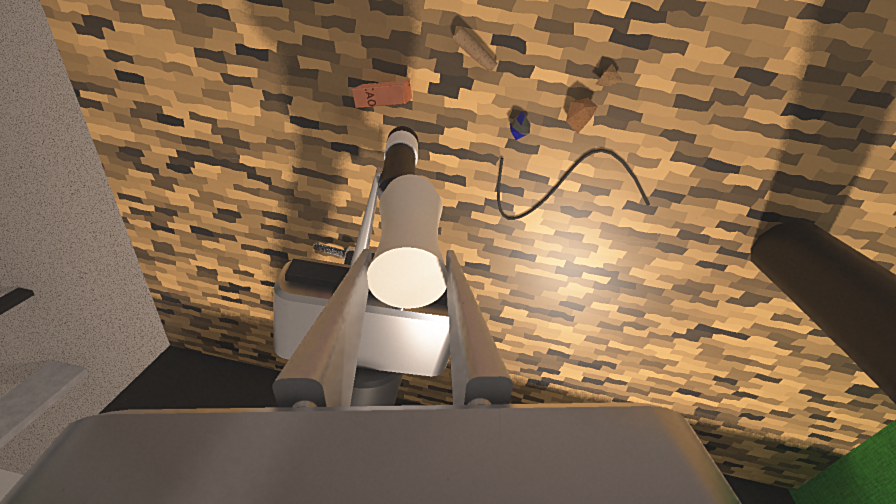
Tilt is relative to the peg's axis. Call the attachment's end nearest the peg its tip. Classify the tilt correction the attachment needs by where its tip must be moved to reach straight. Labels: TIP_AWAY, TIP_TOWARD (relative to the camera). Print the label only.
TIP_AWAY
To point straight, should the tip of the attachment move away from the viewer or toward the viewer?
away
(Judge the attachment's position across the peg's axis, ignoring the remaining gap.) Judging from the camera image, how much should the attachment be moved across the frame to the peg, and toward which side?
8 mm toward the left
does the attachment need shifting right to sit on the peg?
no
